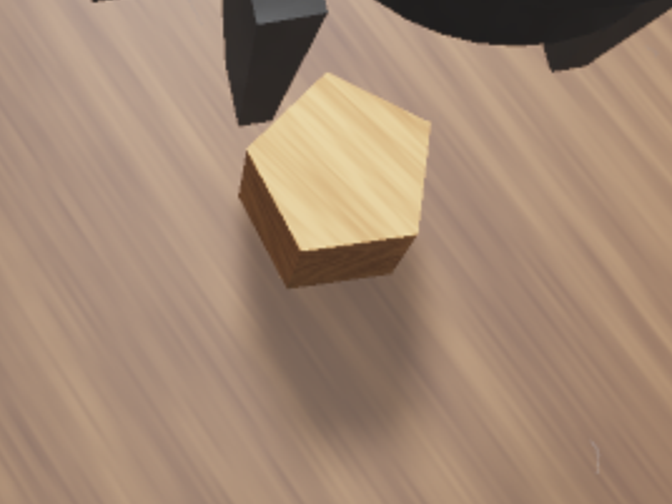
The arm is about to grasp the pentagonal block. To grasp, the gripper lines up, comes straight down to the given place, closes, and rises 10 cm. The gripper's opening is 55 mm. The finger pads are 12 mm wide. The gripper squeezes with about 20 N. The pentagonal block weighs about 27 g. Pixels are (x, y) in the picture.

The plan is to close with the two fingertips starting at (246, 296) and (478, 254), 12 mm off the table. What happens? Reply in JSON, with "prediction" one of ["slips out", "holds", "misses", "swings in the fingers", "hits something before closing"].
{"prediction": "holds"}
